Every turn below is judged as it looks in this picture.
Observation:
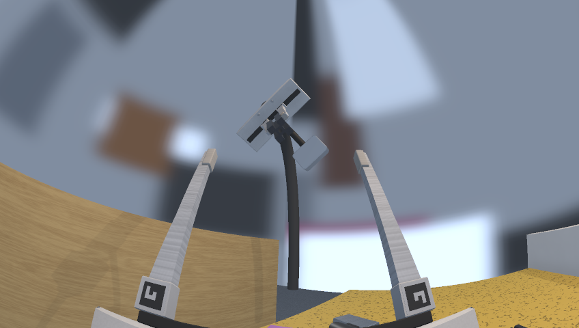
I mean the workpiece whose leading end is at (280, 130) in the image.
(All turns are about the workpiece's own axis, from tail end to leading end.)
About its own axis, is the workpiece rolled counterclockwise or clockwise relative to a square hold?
Clockwise
